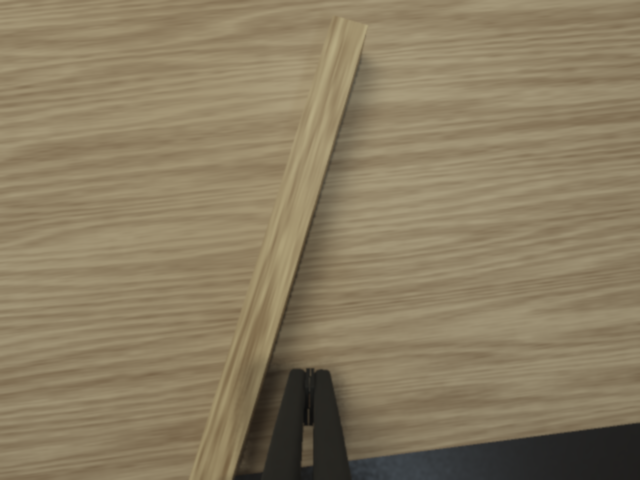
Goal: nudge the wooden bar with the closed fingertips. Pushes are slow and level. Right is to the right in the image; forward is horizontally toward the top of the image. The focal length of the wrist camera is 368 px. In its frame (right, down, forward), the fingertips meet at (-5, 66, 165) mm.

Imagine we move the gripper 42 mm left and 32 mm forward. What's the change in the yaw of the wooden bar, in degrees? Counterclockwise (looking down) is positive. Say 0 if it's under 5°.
-19

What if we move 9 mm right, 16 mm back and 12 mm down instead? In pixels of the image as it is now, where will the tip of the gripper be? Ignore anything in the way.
(328, 412)

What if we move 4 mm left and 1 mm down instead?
(301, 385)
